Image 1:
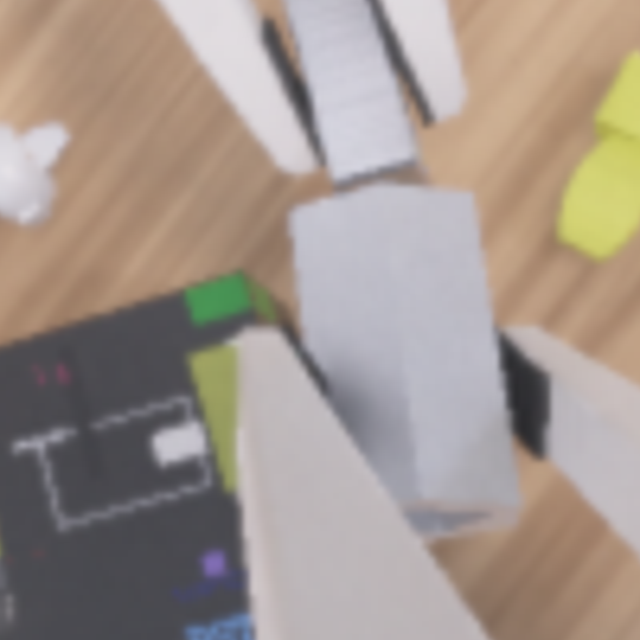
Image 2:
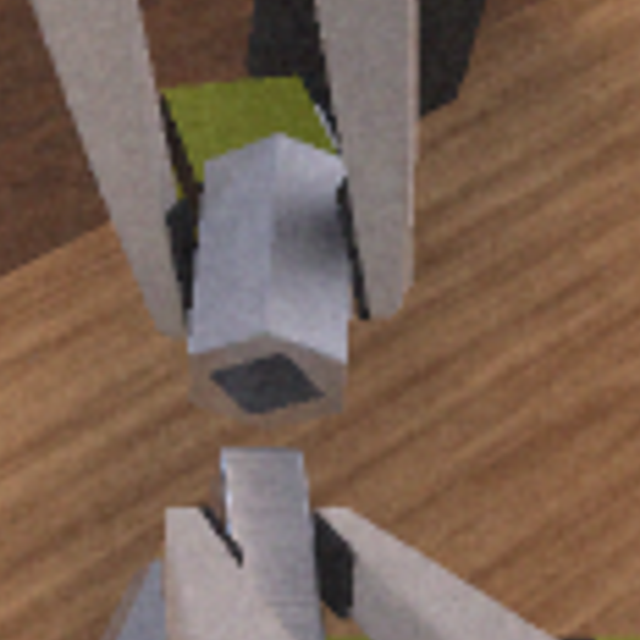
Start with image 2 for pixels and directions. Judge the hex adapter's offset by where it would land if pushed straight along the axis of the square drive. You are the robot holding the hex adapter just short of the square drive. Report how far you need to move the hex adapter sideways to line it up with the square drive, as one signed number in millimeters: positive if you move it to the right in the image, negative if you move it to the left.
-2.1 mm
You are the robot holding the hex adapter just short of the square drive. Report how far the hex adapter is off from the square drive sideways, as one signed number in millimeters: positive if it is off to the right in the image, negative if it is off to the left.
+2.1 mm
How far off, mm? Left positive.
-2.1 mm
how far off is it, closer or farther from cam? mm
closer, 7.8 mm
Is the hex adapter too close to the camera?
Yes.
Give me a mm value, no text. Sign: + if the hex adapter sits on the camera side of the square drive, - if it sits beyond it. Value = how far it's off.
7.8
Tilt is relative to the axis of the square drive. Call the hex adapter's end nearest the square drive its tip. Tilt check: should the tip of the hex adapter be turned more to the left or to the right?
right
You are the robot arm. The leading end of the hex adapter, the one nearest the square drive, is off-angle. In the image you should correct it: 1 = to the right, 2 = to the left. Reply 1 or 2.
1
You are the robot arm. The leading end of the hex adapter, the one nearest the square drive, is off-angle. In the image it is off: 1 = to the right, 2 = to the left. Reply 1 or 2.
2
